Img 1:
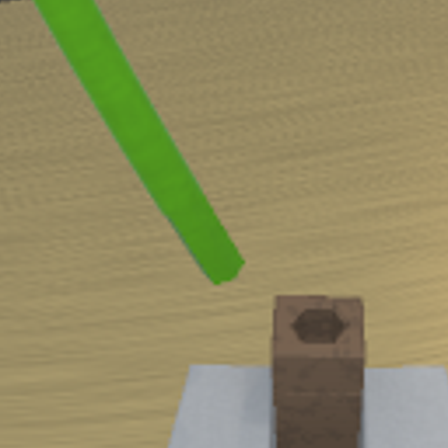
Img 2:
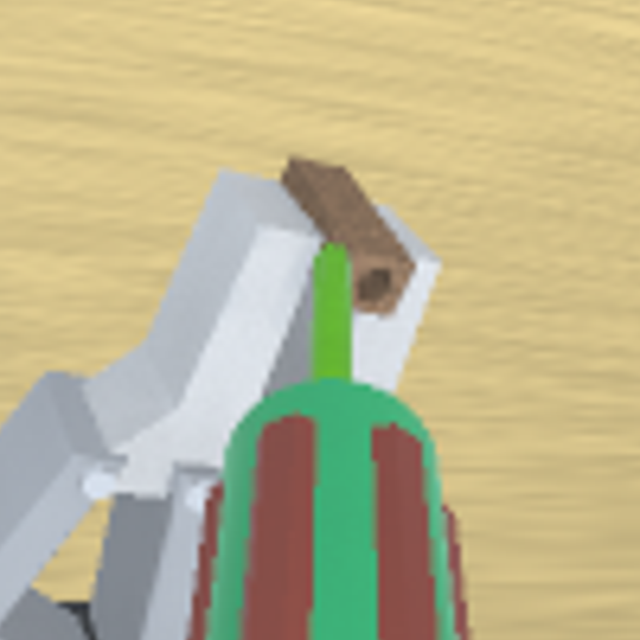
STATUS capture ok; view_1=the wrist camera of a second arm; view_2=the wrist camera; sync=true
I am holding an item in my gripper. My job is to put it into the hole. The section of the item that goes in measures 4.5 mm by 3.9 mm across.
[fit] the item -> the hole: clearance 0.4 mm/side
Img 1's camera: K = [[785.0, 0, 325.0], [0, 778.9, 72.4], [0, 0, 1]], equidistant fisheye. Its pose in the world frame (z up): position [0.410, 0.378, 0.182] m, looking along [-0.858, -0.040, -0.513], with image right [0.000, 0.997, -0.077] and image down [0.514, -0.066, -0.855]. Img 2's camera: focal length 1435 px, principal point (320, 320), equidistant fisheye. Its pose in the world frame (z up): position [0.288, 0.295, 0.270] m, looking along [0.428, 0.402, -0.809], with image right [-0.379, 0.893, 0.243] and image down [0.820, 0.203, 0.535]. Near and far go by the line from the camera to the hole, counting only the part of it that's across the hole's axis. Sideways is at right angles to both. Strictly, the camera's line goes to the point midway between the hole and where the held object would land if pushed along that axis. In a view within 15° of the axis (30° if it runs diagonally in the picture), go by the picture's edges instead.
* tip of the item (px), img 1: (225, 270)
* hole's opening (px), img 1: (318, 322)
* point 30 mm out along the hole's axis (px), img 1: (321, 56)
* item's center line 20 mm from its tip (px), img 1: (130, 116)
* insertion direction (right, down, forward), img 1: [-0.01, 0.86, 0.51]
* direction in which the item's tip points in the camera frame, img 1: [0.35, 0.80, 0.48]
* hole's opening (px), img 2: (375, 287)
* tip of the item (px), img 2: (332, 258)
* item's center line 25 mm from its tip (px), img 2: (331, 359)
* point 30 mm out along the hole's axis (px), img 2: (471, 430)
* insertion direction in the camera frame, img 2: [-0.32, -0.54, 0.77]
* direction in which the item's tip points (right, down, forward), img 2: [0.01, -0.46, 0.89]
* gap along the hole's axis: 3.0 mm
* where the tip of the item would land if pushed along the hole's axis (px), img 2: (324, 246)
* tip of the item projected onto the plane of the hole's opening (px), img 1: (227, 290)
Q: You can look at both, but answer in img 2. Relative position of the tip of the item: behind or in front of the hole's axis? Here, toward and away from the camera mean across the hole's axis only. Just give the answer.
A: in front
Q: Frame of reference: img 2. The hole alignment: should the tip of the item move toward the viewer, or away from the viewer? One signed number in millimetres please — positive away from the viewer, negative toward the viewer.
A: +9.9
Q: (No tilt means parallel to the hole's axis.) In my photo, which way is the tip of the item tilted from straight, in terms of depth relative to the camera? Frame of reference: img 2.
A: Away from the camera
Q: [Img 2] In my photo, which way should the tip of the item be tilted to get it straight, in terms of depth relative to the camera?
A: Toward the camera
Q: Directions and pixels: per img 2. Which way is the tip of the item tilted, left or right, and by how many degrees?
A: Right, 13 degrees
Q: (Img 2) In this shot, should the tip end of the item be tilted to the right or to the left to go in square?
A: It should be tilted to the left.
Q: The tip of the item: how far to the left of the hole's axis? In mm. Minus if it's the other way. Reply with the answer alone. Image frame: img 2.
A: +2.5
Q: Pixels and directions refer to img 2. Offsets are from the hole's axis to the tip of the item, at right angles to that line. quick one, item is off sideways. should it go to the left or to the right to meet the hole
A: to the right
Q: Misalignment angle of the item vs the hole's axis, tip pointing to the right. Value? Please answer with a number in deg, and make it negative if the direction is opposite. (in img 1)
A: +21
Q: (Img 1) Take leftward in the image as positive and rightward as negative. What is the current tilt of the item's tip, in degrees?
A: -21°
